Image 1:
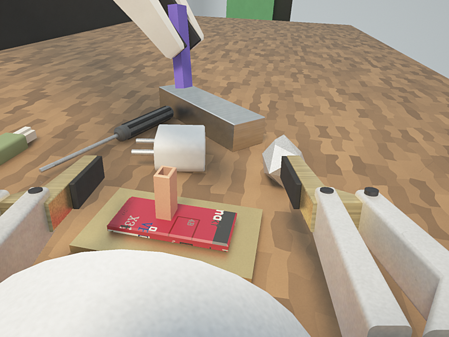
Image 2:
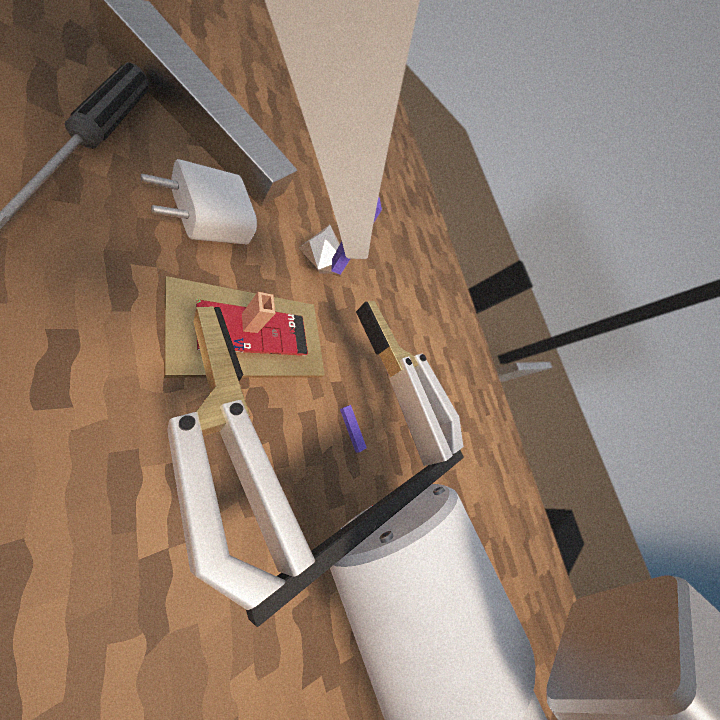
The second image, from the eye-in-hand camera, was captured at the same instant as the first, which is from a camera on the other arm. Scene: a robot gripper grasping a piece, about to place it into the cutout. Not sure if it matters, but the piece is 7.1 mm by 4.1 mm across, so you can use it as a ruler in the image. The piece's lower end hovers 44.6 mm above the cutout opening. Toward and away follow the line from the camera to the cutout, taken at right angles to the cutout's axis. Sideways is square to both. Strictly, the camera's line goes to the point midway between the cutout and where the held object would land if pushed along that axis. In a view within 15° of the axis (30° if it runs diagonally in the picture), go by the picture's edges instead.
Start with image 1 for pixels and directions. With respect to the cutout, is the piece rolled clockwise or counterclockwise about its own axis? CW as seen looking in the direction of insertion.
Clockwise

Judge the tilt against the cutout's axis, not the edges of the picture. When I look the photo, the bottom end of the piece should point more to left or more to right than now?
left

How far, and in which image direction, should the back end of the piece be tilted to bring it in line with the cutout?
4° to the right

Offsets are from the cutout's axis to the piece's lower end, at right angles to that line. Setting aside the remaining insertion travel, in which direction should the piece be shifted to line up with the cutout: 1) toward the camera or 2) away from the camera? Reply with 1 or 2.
2

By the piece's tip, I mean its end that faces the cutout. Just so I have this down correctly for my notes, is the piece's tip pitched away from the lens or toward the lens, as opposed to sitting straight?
Toward
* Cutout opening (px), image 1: (165, 171)
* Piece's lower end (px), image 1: (184, 87)
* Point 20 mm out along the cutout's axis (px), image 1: (163, 134)
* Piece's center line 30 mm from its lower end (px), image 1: (177, 9)
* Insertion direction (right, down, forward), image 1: [-0.04, 0.88, 0.47]
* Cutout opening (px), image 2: (266, 302)
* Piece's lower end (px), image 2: (335, 266)
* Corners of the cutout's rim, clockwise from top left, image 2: (261, 294), (270, 296), (272, 310), (262, 308)
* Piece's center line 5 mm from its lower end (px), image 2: (341, 258)
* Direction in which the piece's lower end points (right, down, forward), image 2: [-0.49, 0.46, 0.74]
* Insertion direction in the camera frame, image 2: [-0.62, 0.32, 0.71]
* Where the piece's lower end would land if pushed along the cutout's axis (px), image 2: (289, 313)
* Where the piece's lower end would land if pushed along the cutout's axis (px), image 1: (185, 178)

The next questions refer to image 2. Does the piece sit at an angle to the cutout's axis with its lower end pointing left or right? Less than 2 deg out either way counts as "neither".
Right
